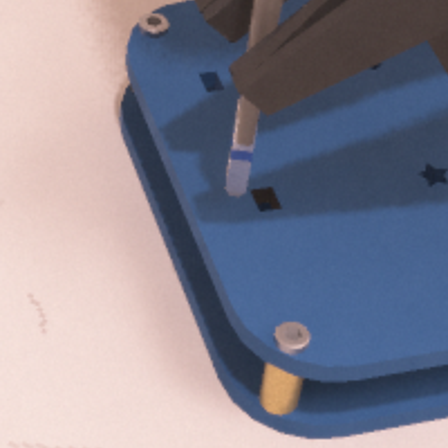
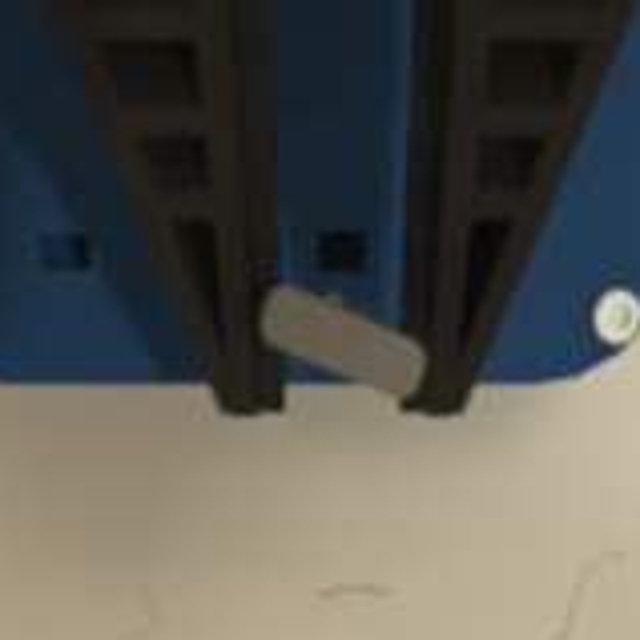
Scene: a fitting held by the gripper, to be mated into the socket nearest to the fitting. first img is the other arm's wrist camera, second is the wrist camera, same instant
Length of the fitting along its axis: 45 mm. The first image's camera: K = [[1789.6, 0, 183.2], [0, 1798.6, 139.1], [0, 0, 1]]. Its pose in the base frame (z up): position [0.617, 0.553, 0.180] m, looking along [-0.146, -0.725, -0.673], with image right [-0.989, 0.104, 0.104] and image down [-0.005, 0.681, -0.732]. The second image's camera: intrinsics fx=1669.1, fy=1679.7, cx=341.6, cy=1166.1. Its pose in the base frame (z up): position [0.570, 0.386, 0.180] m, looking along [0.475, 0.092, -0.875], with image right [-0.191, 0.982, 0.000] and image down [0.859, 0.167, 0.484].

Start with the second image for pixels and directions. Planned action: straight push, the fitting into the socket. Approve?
Not yet. Twist the fitting 21.4 degrees counterclockwise, as seen from its tail end. Move the fitting 0.005 m up in the image. Then guide it straight in.

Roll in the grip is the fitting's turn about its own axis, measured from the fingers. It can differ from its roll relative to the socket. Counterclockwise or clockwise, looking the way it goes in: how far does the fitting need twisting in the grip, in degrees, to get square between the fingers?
counterclockwise, 21.4 degrees

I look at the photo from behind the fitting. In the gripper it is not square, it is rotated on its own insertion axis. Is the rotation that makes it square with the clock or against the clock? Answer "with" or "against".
against
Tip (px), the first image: (234, 191)
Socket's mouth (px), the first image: (265, 199)
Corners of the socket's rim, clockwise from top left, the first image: (249, 189), (272, 186), (282, 208), (259, 211)
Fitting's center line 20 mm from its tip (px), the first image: (254, 76)
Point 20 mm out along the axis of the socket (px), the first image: (287, 86)
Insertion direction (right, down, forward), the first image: [-0.10, 0.73, 0.67]
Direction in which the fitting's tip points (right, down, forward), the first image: [-0.10, 0.73, 0.67]
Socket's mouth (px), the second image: (342, 252)
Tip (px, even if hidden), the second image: (343, 314)
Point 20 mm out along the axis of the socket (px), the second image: (342, 254)
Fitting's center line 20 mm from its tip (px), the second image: (343, 325)
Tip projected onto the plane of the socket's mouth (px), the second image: (343, 313)
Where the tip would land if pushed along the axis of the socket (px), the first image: (232, 204)

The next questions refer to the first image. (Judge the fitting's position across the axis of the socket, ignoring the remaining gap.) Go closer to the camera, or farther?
Farther.

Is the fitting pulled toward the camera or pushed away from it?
pulled
